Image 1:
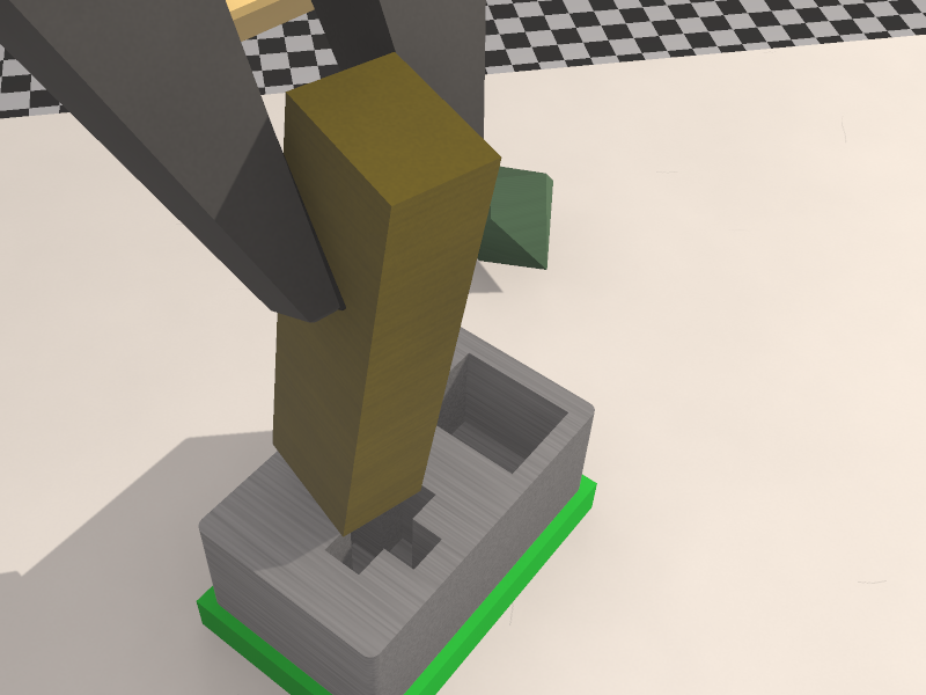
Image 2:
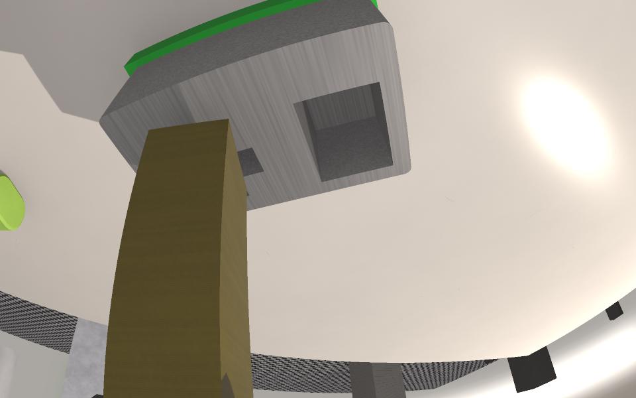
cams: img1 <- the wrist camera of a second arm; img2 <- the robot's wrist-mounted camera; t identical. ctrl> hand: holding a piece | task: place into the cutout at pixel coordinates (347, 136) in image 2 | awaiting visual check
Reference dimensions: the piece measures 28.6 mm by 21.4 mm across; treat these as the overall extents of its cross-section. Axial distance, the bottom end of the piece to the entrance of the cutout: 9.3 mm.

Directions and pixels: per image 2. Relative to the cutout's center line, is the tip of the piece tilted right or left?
left

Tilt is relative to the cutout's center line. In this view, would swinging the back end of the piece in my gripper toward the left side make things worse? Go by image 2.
No

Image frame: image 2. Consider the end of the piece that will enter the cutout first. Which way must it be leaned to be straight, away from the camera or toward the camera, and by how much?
Away from the camera, 7°

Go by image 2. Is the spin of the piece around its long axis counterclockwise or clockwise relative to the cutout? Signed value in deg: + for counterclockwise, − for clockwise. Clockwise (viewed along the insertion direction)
-14
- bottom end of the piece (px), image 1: [346, 467]
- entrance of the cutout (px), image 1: [489, 410]
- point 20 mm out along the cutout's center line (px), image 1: [494, 358]
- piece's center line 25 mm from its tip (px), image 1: [354, 405]
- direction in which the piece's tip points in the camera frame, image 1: [-0.15, 0.60, 0.78]
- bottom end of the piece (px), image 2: [201, 162]
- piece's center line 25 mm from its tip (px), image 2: [192, 241]
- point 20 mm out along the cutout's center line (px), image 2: [358, 183]
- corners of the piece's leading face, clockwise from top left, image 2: [148, 129], [228, 118], [246, 189], [180, 196]
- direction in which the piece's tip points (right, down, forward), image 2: [-0.12, -0.80, 0.58]
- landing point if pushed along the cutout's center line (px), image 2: [206, 141]
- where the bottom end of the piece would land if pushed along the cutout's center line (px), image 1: [347, 490]
